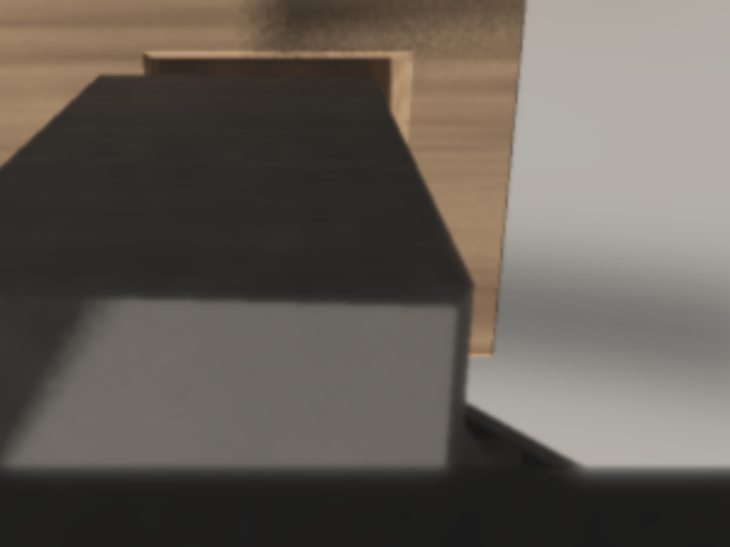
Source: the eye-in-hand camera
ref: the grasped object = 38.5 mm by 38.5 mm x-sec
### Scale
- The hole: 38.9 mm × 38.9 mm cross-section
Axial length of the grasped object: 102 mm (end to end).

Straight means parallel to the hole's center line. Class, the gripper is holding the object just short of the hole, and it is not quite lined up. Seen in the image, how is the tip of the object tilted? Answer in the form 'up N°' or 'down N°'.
down 2°
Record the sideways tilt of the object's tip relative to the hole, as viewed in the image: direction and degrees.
Right, 4°
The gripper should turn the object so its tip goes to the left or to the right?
So the tip goes to the left.
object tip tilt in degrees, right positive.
4
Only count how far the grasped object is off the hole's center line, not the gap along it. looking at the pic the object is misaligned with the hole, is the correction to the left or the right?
to the right
